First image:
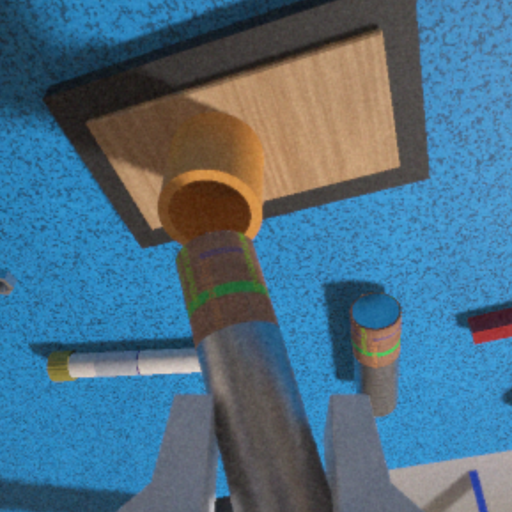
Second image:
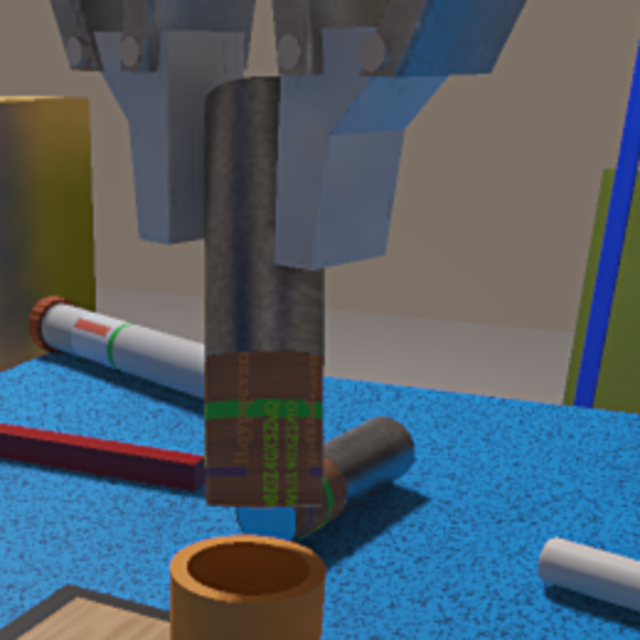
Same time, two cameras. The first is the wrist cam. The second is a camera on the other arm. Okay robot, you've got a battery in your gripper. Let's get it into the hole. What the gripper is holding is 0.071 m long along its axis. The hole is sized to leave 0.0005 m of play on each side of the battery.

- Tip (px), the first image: (215, 254)
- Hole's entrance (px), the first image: (210, 215)
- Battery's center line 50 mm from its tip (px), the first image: (264, 437)
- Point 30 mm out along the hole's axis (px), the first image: (199, 297)
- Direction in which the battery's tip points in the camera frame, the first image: [-0.27, -0.88, 0.40]
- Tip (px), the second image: (263, 506)
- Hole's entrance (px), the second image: (248, 567)
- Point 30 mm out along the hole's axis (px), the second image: (253, 403)
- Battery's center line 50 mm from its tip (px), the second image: (265, 218)
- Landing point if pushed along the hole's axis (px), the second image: (261, 555)
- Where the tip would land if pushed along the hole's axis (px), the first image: (217, 230)
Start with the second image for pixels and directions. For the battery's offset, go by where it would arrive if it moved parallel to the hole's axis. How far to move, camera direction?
4.9 mm toward the camera.
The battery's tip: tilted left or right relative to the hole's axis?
Right
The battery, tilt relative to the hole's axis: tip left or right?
Right
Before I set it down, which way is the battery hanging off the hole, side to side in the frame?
Right
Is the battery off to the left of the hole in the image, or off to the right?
It's off to the right.
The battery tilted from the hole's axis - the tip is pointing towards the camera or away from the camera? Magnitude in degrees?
Towards, 21.4°
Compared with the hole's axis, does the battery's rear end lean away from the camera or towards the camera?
Away
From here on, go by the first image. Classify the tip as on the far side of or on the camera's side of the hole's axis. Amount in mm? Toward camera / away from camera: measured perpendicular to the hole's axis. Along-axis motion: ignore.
Far side, 4.9 mm
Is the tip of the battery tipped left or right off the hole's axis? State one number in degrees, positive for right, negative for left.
-18.1
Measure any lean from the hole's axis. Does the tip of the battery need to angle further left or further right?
Further right
